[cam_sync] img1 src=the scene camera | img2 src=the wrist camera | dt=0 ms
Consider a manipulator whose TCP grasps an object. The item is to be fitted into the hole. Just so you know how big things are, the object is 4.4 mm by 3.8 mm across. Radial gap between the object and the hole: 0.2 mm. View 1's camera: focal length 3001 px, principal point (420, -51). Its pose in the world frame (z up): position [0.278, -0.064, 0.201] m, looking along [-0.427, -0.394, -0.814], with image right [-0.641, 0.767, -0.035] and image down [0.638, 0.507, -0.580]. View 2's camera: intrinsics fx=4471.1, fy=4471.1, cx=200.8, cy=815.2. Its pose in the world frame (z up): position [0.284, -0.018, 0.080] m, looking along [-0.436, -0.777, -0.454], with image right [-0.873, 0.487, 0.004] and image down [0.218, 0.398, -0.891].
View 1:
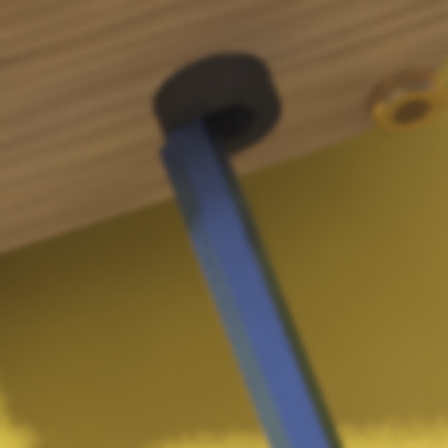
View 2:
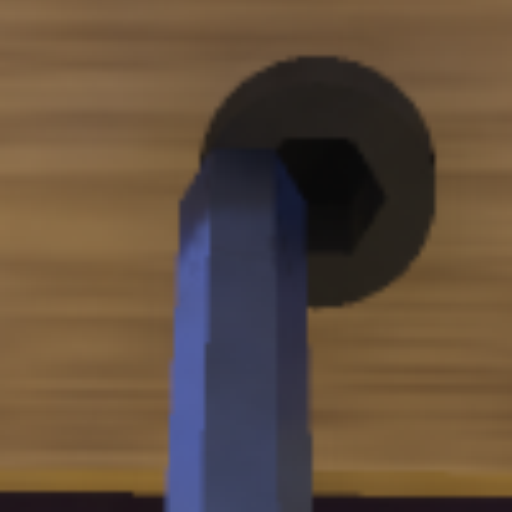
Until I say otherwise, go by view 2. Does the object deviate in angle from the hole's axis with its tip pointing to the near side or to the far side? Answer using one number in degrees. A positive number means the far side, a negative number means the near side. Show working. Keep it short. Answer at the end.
If it were straight, the object would be seen about 19° from end-on
It's seen about 19° from end-on
Its back end leans 19 - 19 = 0°
Answer: 0

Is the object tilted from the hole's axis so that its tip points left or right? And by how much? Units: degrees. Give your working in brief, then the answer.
Tip at (242, 198)
20 mm back along its center line: (240, 400)
If it were straight, that would be at (235, 406)
The difference has a component of 4.5 px right
At about 31.5 px/mm, that's 4.5 / 31.5 = 0.1 mm
Its back end leans asin(0.1 / 20) = 0° that way
Answer: 0°

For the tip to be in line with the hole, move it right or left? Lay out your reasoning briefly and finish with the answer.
Tip at (242, 198), hole at (317, 197)
Gap along the axis ≈ 0.2 mm
Pushed straight in, it lands at (242, 196)
Its miss has a component of 75.3 px left
Scale that way ≈ 27.96 px/mm
Offset = 75.3 / 27.96 = 2.7 mm
Answer: right
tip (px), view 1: (187, 139)
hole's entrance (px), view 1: (224, 124)
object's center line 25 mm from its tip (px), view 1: (306, 446)
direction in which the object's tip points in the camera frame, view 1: [-0.35, -0.75, 0.56]
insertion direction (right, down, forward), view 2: [0.02, -0.45, 0.89]
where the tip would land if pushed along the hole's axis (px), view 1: (187, 136)

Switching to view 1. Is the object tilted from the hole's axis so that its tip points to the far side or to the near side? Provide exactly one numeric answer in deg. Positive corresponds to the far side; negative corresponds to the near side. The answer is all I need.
1
